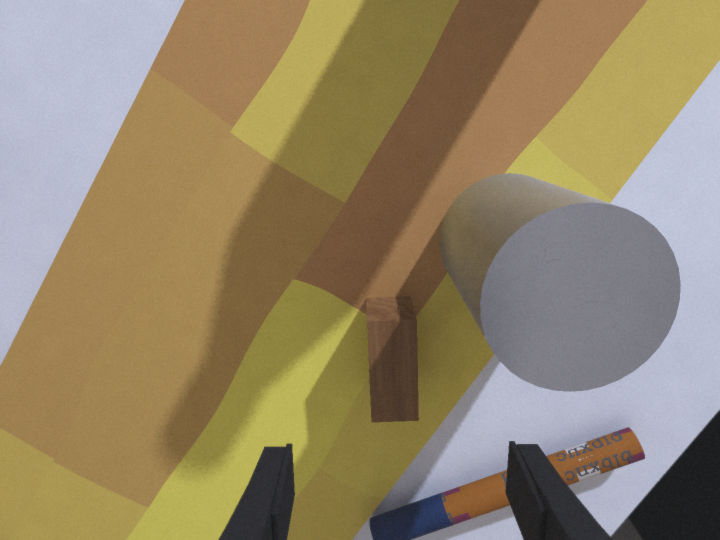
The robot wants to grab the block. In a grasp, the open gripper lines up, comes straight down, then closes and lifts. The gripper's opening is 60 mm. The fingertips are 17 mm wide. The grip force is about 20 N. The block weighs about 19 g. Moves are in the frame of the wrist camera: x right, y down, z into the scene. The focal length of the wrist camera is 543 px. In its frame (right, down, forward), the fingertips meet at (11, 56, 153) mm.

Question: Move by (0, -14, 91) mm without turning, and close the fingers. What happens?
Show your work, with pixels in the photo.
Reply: Open fingertips: (319, 364) and (453, 362)
Their height above the table: 21 mm
Way in: clear.
The fingers overlap it by 10 mm from their tips.
Width at the pads: 20 mm
Once gripped, the pads press on it head-on.
Weight: about 19 g
Center of mass: (391, 357), 0 mm horizontally from the middle of where it's gripped
The pads can hold that.
Answer: It's held firmly, and lifts cleanly.

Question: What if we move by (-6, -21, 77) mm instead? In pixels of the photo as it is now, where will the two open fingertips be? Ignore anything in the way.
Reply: (301, 352) and (443, 351)

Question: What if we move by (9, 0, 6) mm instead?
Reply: (327, 461) and (532, 459)

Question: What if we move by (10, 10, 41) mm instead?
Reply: (334, 456) and (502, 454)
